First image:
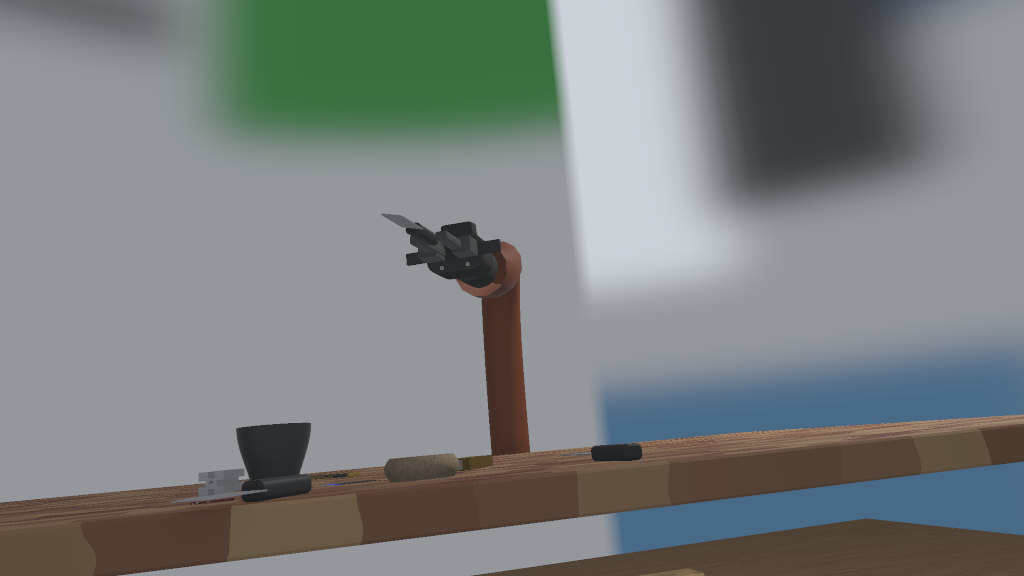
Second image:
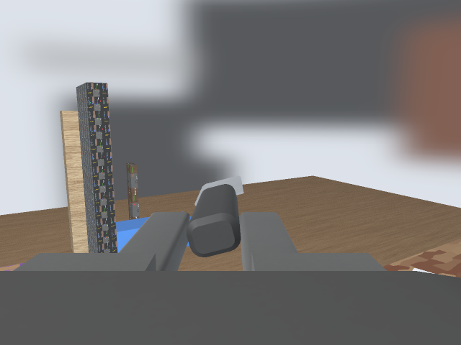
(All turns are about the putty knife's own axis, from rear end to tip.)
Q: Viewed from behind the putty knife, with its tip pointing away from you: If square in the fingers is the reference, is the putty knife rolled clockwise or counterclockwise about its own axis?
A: counterclockwise

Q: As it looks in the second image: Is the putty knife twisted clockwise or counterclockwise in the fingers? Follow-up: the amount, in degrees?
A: counterclockwise, 15°

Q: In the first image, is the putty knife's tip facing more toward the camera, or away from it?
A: toward

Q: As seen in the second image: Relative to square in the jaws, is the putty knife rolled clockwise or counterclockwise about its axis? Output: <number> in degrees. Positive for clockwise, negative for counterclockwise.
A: -15

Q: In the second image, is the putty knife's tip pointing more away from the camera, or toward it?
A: away
